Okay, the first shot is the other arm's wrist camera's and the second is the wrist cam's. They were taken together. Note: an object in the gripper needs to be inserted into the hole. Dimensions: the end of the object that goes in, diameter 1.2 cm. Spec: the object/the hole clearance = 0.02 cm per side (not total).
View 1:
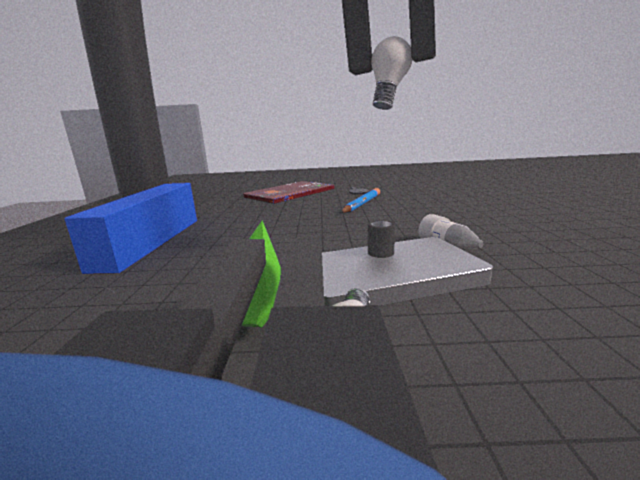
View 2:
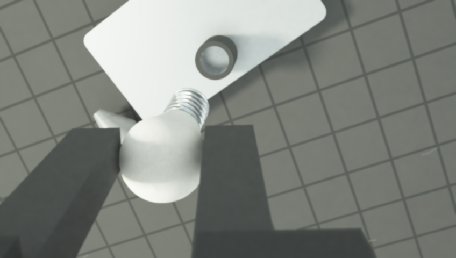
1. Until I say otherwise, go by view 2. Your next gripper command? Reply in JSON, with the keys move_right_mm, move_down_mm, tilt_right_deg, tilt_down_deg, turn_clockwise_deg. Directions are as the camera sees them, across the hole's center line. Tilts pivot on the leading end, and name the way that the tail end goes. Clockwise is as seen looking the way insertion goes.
{"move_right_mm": -0.9, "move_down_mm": -1.1, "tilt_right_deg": 8, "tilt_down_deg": -19, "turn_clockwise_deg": 0}
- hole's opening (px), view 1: (381, 223)
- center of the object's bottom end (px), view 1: (382, 106)
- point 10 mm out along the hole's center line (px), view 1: (381, 208)
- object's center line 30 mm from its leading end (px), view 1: (393, 52)
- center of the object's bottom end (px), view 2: (190, 103)
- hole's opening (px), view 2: (214, 60)
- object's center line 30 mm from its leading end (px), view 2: (158, 169)
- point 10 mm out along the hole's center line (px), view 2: (211, 64)
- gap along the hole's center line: 69.1 mm
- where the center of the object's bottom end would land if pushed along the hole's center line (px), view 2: (216, 63)
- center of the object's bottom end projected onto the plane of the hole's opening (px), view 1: (380, 223)
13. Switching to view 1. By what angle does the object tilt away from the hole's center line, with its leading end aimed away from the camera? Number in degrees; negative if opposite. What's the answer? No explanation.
-18
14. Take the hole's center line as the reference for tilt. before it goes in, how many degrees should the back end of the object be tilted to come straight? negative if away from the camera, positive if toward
+18°
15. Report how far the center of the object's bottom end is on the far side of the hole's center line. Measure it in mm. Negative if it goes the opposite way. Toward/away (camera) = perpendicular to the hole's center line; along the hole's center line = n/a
+1.3
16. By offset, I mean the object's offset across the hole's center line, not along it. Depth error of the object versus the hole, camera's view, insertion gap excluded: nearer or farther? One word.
farther
